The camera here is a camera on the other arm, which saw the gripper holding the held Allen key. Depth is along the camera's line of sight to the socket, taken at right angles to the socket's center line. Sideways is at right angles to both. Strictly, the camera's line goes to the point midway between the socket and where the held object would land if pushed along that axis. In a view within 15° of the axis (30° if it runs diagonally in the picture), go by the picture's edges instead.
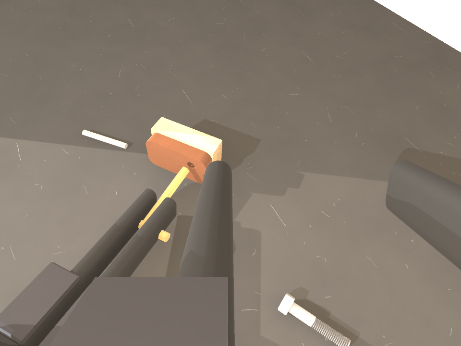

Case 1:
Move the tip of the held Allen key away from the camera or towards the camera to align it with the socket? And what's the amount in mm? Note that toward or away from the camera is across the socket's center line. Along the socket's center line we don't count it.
towards, 1 mm
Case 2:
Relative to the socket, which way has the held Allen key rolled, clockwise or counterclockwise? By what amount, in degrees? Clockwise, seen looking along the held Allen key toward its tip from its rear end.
Hard to tell from this view: probably between 15° clockwise and 36° counterclockwise. I'd look again from closer, or from another side.
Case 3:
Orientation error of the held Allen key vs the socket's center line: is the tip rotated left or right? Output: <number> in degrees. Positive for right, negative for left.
1
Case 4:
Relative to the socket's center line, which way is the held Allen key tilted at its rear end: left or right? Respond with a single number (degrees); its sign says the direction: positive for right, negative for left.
-1
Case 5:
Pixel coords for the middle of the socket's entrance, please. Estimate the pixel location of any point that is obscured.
(191, 165)
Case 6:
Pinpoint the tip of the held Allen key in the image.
(185, 169)
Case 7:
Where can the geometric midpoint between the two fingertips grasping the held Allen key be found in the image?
(161, 202)
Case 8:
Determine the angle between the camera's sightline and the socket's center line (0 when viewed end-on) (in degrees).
58°
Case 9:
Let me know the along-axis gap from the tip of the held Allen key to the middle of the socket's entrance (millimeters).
5 mm
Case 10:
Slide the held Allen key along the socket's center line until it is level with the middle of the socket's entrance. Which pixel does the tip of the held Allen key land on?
(189, 164)
